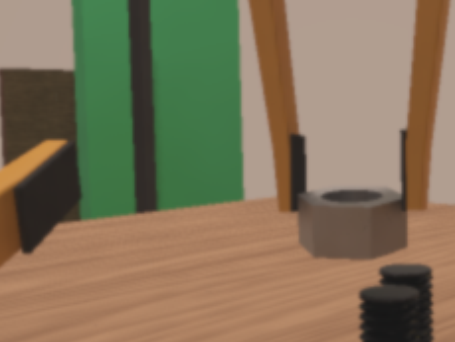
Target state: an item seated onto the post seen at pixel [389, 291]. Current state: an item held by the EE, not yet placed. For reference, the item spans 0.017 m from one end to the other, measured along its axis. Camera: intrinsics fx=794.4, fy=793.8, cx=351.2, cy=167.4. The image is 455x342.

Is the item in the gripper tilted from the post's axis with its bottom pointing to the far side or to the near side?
far side

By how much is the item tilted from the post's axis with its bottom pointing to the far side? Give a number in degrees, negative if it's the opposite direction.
6

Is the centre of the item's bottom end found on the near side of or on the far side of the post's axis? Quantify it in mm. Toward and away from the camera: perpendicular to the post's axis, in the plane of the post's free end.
Can't tell exactly from this view: probably between 10 mm to the far side and 22 mm to the far side. I'd look again from closer, or from another side.

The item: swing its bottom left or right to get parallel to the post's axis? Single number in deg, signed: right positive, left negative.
0
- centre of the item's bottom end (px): [352, 245]
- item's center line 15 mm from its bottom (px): [351, 201]
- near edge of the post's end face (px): [390, 297]
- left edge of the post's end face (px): [360, 291]
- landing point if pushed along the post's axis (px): [353, 281]
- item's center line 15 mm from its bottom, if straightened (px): [351, 200]
